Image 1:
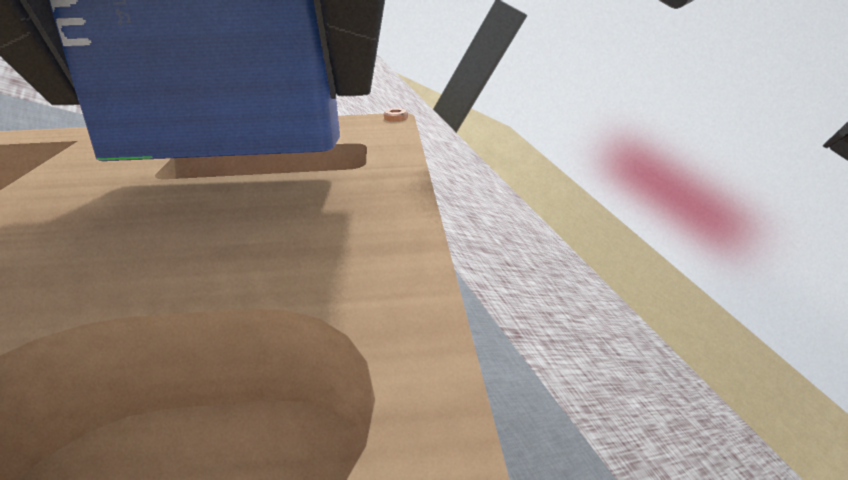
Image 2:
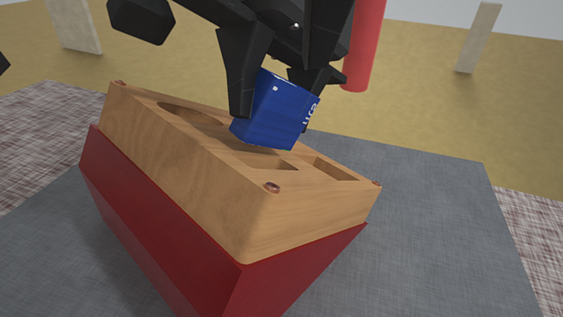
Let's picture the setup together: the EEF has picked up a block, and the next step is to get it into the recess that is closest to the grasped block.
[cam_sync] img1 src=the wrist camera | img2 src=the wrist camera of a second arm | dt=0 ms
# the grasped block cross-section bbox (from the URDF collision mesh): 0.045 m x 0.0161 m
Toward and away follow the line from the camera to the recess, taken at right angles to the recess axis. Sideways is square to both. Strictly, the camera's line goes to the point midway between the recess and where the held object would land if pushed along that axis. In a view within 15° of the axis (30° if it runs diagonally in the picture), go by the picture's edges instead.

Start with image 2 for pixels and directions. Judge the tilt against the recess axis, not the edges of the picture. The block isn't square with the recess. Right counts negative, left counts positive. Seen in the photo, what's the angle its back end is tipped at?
-6°
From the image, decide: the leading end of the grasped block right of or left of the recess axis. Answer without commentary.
Left
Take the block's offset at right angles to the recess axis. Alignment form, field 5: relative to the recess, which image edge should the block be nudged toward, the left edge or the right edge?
Right edge
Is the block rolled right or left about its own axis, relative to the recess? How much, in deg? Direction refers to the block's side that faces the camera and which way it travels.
Left, 3°
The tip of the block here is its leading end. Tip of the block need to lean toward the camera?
Yes
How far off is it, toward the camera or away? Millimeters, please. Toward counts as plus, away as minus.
-11.3 mm
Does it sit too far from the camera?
Yes.
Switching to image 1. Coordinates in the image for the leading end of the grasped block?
(225, 147)
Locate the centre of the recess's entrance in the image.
(266, 159)
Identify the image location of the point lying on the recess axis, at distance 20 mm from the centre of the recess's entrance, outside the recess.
(249, 71)
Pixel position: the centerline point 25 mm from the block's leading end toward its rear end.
(199, 11)
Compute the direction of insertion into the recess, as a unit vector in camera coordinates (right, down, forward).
[0.02, 0.86, 0.50]
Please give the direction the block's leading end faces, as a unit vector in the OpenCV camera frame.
[0.04, 0.92, 0.39]
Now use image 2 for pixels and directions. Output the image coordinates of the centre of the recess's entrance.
(267, 162)
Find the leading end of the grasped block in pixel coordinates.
(261, 140)
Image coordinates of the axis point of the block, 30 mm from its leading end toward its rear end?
(286, 96)
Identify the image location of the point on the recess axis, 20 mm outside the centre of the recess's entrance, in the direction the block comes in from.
(281, 130)
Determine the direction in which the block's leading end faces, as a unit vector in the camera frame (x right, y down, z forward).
[-0.48, 0.83, 0.27]
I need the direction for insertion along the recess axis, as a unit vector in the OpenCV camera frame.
[-0.39, 0.90, 0.21]
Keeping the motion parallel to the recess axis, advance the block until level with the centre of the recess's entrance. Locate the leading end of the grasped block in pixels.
(256, 152)
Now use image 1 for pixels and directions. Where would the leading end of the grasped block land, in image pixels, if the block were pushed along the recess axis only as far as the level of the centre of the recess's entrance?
(234, 183)
